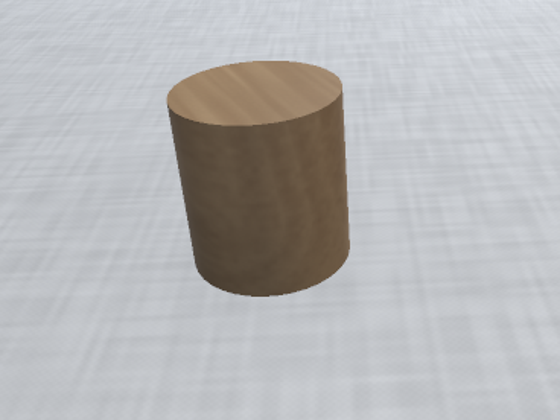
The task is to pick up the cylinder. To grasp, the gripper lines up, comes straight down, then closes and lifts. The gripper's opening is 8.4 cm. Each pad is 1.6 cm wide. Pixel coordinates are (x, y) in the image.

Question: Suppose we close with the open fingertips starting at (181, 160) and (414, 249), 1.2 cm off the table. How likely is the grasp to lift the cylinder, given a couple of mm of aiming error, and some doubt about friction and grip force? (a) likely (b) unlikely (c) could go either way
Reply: a
